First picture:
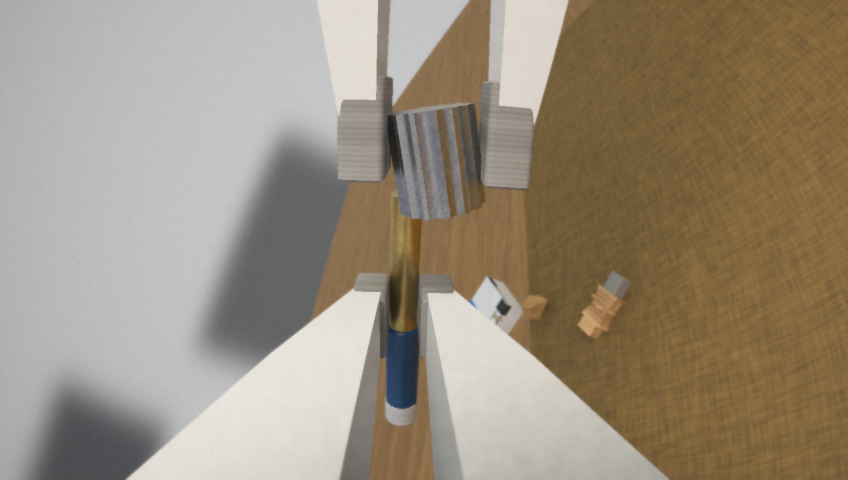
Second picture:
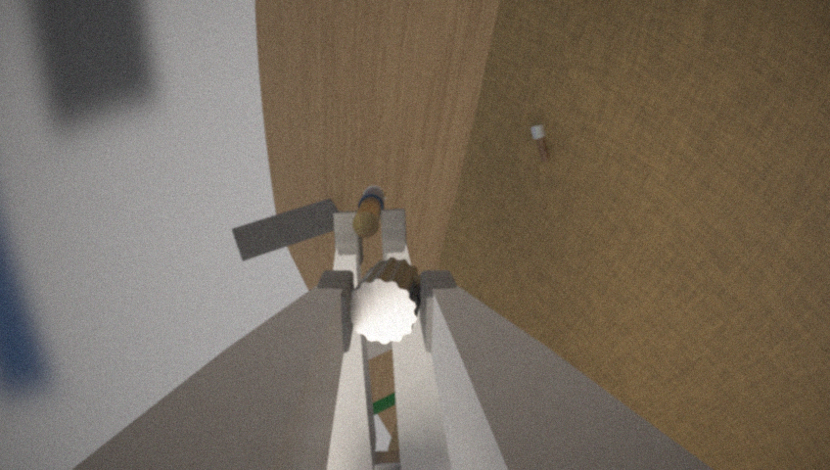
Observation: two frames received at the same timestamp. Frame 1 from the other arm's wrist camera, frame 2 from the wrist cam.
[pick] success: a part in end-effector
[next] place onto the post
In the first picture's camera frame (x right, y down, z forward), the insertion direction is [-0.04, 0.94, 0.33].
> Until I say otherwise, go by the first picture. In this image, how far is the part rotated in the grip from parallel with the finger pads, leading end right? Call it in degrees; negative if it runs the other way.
10

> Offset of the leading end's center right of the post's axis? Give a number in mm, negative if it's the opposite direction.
8.4

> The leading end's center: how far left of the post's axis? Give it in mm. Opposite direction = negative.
-8.4

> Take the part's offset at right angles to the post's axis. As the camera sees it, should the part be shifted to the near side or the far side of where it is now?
the far side

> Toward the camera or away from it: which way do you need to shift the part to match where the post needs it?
Away

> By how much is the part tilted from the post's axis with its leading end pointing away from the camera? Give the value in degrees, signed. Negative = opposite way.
1

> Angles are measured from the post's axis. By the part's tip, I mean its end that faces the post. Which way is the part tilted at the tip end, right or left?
Right

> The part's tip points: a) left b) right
b

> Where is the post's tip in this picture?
[406, 194]

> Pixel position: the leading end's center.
[442, 205]

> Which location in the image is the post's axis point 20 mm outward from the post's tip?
[409, 116]

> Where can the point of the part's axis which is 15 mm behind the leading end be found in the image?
[433, 135]

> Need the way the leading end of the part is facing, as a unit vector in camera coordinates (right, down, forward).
[0.14, 0.93, 0.33]

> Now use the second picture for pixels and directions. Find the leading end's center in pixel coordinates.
[394, 285]

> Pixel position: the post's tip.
[365, 224]

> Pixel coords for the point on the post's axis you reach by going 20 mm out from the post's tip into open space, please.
[361, 239]

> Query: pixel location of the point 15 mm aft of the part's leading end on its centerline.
[385, 304]

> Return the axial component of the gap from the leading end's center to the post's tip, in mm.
2.7

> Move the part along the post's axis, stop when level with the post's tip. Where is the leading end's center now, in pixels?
[394, 282]

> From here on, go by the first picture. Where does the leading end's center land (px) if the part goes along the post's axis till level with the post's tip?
[442, 217]
